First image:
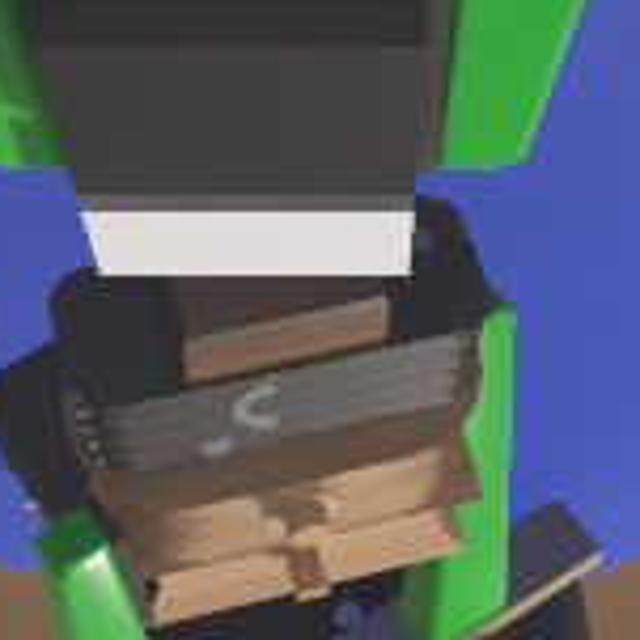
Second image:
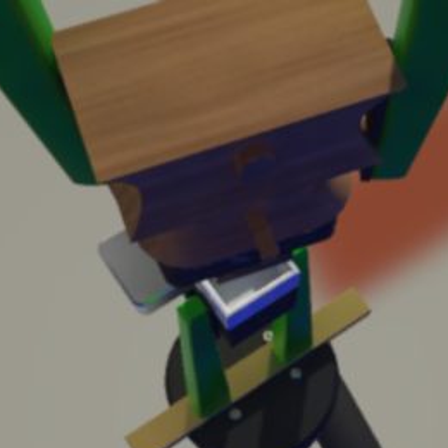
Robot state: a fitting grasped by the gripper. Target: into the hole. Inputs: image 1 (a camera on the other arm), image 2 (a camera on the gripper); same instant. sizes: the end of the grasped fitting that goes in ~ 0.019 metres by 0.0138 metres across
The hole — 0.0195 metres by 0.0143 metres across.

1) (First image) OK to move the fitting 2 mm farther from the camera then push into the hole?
Not yet. That move goes the wrong way. Roll the fitting 15° counterclockwise, as seen from its tail end. Shift the fitting 2 mm closer to the camera. Then push it straight in.

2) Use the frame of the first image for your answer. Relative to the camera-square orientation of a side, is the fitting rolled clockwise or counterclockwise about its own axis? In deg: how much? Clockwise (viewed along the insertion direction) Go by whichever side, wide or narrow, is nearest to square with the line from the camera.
12° clockwise

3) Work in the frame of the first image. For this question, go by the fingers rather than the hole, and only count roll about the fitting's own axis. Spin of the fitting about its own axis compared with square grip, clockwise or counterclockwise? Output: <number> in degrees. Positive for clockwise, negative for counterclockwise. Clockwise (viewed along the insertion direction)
-19
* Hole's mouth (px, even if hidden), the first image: (257, 176)
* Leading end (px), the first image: (268, 255)
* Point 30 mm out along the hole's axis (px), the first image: (278, 380)
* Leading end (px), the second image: (246, 249)
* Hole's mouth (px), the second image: (243, 268)
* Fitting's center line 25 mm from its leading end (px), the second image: (239, 183)
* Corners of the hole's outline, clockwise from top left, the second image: (198, 267), (258, 230), (289, 270), (228, 308)
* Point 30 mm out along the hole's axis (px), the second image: (237, 197)
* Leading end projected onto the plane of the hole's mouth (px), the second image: (247, 273)
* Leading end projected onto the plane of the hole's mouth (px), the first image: (258, 157)
